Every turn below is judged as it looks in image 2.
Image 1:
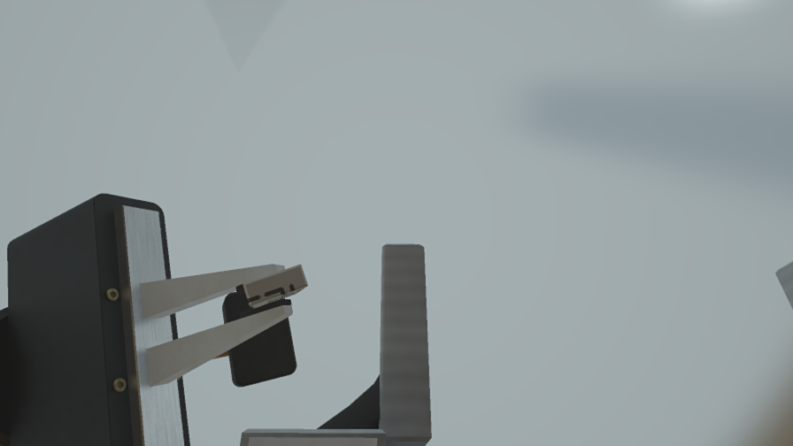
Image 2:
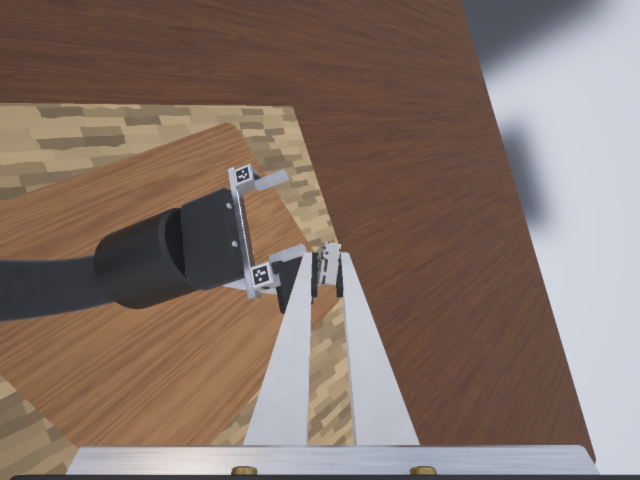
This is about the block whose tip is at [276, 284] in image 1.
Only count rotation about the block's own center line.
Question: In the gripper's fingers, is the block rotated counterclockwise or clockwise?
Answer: clockwise
